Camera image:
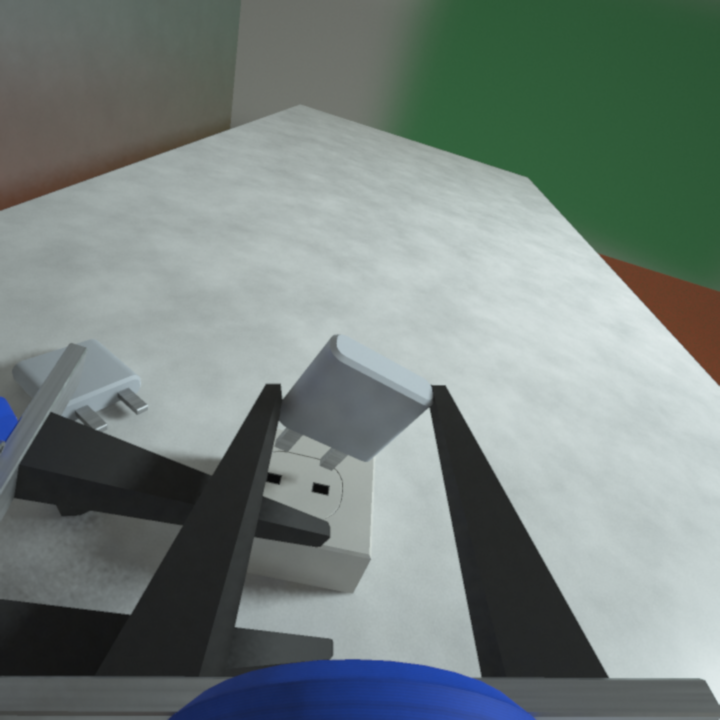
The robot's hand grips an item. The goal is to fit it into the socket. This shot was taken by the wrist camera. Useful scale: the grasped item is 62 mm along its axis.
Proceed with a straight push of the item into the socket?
Not yet. Swing the item's back end 18.8° left, pivoting on its tip. Roll it 3.3° clockwise, as seen from its back end. Move the item 4.4 mm toward the camera. Then push it straight in.
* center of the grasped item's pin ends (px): [303, 456]
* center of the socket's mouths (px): [296, 483]
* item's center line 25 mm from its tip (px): [333, 424]
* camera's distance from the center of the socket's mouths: 20.5 cm
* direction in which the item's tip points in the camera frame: [-0.55, 0.63, 0.54]
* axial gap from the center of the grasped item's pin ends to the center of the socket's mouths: 13.6 mm
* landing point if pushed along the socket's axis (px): [298, 475]
